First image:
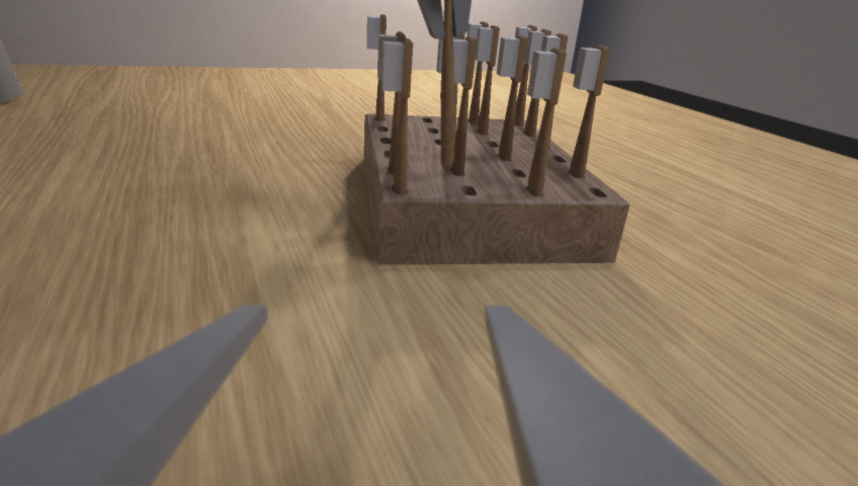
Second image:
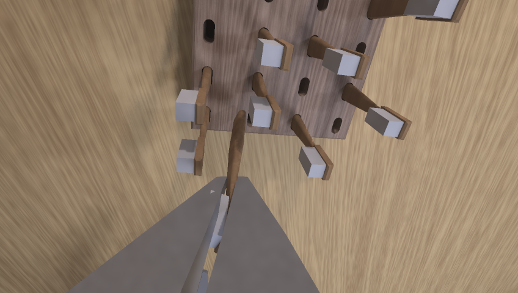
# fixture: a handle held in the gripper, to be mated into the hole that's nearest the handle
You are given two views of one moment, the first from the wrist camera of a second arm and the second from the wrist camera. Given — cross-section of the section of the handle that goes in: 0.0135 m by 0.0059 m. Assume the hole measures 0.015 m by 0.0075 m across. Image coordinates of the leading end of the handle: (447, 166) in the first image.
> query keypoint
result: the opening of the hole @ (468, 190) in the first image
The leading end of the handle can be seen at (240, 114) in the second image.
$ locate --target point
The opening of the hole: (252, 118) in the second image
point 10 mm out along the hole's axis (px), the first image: (470, 172)
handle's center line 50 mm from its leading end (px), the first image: (447, 72)
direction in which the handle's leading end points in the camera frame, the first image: [0.01, 0.82, 0.57]
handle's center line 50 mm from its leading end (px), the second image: (235, 156)
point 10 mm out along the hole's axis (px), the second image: (253, 123)
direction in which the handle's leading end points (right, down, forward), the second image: [0.00, -0.59, 0.81]
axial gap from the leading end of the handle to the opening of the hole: 10.8 mm
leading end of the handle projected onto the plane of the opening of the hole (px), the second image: (239, 109)
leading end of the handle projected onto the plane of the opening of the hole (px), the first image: (445, 185)
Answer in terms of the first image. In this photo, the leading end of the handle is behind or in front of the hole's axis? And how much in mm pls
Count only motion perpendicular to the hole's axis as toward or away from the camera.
behind, 4.2 mm
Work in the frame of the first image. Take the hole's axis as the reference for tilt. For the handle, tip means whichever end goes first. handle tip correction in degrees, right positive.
-4
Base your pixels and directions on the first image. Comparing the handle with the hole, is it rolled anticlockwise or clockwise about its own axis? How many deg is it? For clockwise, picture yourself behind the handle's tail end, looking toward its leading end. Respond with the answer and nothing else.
clockwise, 20°
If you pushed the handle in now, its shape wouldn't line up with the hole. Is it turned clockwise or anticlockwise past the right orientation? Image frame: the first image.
It's turned clockwise past it.
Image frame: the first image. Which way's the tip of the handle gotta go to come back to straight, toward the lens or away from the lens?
Toward
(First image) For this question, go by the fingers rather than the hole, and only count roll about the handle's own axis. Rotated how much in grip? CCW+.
-29°
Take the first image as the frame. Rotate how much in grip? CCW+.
+29°
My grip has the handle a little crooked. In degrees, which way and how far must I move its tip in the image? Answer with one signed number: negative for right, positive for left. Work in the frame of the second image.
9°
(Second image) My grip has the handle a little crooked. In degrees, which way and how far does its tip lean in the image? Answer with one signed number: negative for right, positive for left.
-9°
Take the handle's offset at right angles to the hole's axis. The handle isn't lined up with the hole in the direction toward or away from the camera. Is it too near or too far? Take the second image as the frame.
Too near
